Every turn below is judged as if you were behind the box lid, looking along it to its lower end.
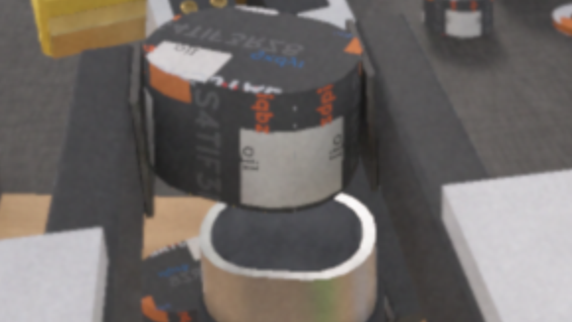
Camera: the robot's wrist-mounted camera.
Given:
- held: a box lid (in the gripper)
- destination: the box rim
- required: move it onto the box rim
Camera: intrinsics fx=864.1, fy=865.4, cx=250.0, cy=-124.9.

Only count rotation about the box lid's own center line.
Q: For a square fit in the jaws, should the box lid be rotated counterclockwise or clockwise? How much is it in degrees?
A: 29° counterclockwise
